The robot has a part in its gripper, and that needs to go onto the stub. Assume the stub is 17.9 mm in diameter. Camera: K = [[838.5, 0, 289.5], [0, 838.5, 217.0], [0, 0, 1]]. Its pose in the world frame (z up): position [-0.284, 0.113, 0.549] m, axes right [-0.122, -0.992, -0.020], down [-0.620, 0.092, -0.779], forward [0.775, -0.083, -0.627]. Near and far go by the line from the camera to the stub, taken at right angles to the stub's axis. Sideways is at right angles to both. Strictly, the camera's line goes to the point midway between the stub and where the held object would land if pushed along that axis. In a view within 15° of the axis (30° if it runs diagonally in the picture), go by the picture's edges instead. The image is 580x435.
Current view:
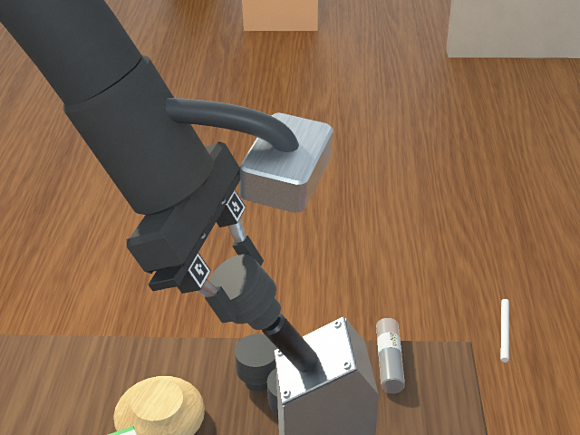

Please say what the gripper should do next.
It's lined up and straight, so slide it straight on.
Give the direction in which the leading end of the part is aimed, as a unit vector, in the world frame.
[0.00, -0.49, -0.87]
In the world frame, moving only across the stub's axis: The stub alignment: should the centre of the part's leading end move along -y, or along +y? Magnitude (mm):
0.2 mm +y
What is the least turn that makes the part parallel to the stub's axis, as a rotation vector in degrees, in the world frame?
[0, 0, 0]
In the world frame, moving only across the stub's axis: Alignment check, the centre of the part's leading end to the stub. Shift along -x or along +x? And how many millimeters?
0.0 mm
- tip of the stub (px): (271, 322)
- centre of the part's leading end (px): (265, 314)
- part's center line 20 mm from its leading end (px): (249, 297)
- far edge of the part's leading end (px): (257, 306)
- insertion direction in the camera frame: [0.50, 0.64, 0.59]
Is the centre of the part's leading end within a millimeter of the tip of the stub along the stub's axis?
no
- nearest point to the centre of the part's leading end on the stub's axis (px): (264, 314)
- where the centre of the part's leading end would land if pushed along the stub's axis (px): (271, 322)
